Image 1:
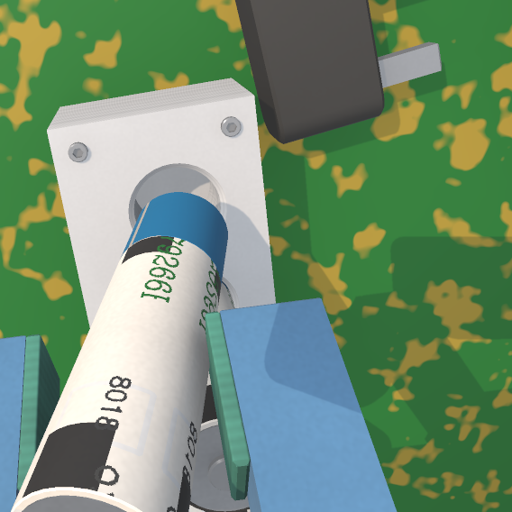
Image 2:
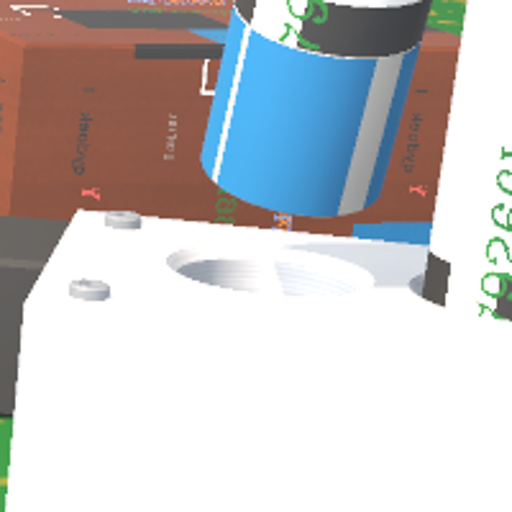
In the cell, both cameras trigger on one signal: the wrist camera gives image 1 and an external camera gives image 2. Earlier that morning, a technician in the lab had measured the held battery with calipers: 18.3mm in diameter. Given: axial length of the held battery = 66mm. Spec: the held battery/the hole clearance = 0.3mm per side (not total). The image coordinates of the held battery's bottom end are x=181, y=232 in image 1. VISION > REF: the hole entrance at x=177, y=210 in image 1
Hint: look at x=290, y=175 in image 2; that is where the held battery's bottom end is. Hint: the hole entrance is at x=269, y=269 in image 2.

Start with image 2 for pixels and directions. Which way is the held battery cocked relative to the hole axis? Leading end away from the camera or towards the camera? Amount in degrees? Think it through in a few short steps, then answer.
If it were straight, the held battery would be seen about 79° from end-on
It's seen about 64° from end-on
Its tail end leans 79 - 64 = 15° towards the camera, so its leading end points away from the camera
=> away, 15 degrees
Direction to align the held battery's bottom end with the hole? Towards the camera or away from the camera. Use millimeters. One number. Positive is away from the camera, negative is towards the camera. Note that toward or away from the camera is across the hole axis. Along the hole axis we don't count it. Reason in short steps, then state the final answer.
Image 2: leading end at x=290, y=175, hole at x=269, y=269
Image 1: leading end at x=181, y=232, hole at x=177, y=210
Let g be the gap along the axis, d the offset away from image 2's camera, and s the offset to the right in image 2
s ≈ 0.8 mm
In image 2 it looks 9.5 mm out along the axis: 0.97 g + 0.23 d = 9.5
In image 1 it looks -0.3 mm across the axis (right is positive): 1.0 d - 0.07 s = -0.3
Solving: g = 9.9 mm, d = -0.2 mm
=> 0.2
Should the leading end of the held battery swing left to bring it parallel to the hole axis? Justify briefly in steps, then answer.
Leading end at x=290, y=175
10 mm back along its center line: x=312, y=83
If it were straight, that would be at x=303, y=74
The difference has a component of 9.9 px right
At about 10.3 px/mm, that's 9.9 / 10.3 = 1.0 mm
Its tail end leans asin(1.0 / 10) = 6° that way, so its leading end points left
=> no
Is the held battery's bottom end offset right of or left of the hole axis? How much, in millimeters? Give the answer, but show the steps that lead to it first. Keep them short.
Leading end at x=290, y=175, hole at x=269, y=269
Gap along the axis ≈ 9.9 mm
Pushed straight in, it lands at x=277, y=271
Its miss has a component of 8.3 px right
Scale that way ≈ 9.92 px/mm
Offset = 8.3 / 9.92 = 0.8 mm
=> right, 0.8 mm
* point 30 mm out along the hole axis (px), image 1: x=193, y=274
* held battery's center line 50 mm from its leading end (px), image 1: x=124, y=434
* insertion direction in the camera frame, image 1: [-0.02, -0.31, 0.95]
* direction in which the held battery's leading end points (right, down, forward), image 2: [-0.09, 0.79, 0.61]
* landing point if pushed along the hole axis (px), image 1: x=177, y=214
